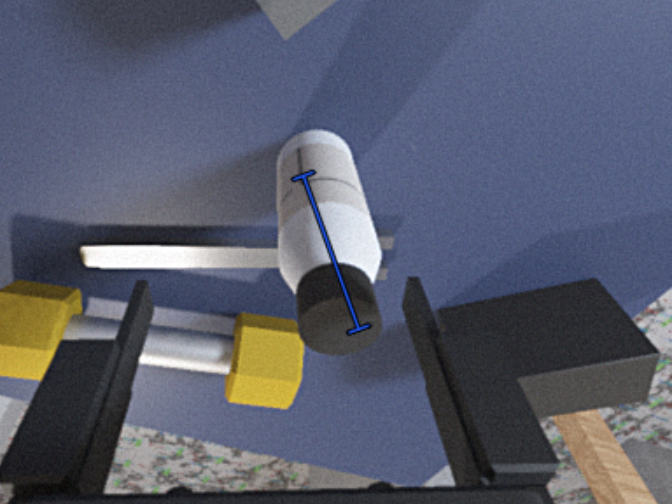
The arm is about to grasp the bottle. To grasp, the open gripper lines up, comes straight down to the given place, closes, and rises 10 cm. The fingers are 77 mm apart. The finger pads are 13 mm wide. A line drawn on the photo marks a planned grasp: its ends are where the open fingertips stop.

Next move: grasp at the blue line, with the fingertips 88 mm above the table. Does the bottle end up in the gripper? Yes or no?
Yes
